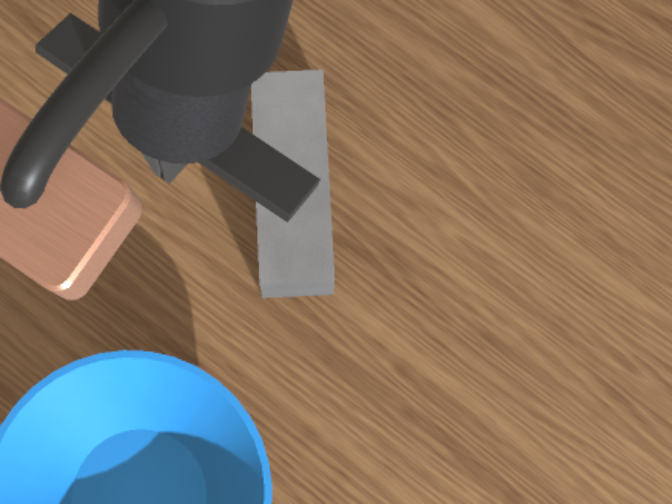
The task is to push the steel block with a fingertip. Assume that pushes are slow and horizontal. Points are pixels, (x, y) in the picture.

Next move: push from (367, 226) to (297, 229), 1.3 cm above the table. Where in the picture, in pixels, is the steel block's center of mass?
(292, 185)

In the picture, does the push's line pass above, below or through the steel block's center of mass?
Below it

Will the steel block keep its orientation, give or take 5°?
No
